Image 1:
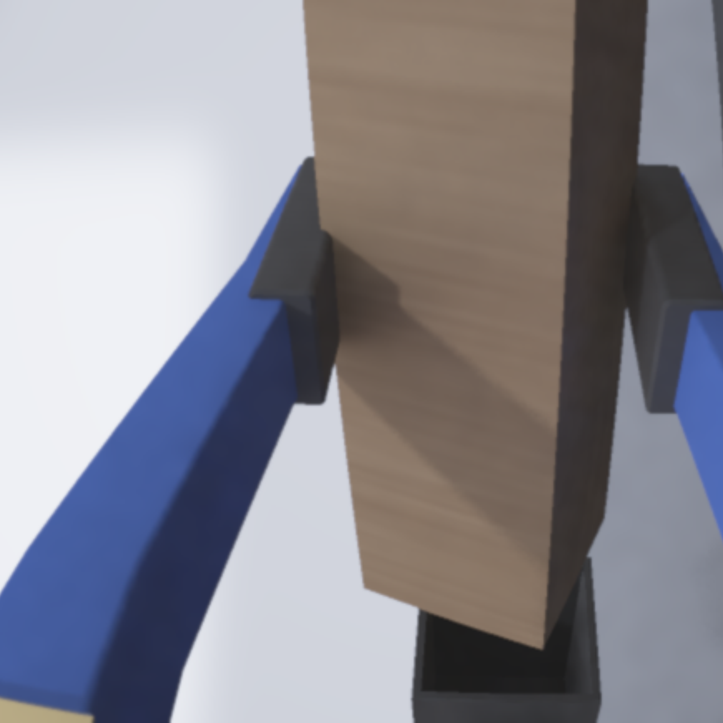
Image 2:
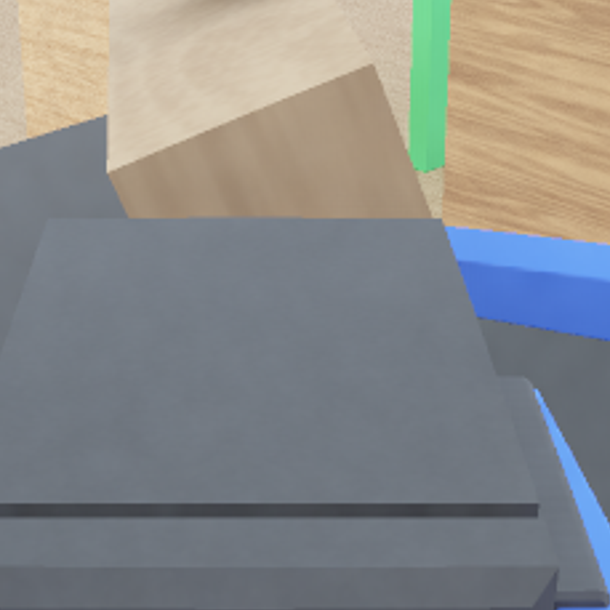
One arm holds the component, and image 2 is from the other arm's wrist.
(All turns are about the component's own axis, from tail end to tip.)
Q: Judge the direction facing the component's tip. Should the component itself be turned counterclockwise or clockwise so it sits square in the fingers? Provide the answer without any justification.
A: clockwise
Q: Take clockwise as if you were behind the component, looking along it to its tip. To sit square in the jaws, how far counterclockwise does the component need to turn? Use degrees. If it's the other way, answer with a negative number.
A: +22.3
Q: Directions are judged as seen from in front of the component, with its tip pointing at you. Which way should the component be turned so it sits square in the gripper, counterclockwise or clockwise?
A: clockwise
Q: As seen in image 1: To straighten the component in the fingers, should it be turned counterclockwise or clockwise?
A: counterclockwise
